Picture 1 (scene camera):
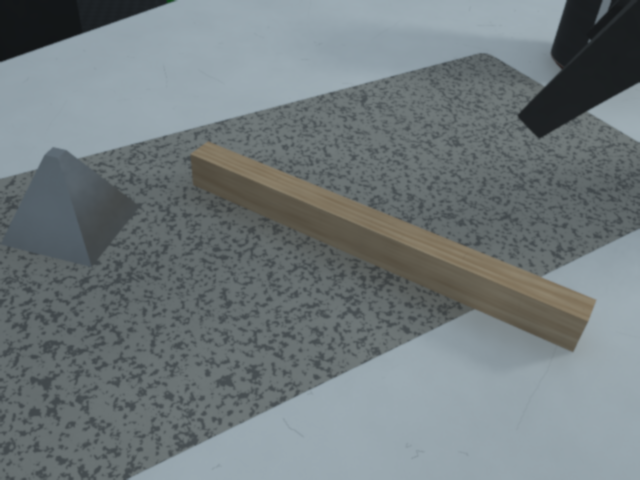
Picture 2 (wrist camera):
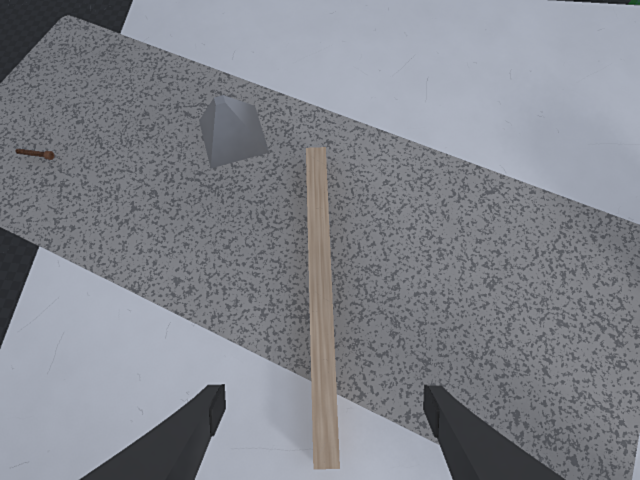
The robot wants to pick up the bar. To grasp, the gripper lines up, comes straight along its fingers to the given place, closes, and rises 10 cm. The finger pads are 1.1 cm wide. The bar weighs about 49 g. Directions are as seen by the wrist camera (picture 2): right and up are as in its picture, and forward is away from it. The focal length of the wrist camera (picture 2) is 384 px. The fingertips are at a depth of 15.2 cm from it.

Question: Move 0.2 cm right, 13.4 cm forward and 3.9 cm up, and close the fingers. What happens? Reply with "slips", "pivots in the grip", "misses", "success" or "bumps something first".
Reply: success

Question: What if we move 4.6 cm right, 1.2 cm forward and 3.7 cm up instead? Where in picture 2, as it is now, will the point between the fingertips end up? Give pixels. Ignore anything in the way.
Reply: (432, 297)

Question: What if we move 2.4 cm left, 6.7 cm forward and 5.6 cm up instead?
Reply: (280, 249)

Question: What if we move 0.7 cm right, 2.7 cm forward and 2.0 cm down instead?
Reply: (339, 415)

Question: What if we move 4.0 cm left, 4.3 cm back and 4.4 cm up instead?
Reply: (184, 301)

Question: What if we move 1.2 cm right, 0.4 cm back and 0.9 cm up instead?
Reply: (356, 376)

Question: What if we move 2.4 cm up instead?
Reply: (323, 334)

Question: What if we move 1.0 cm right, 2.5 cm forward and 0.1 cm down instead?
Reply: (344, 376)

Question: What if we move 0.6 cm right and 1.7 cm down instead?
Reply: (339, 439)
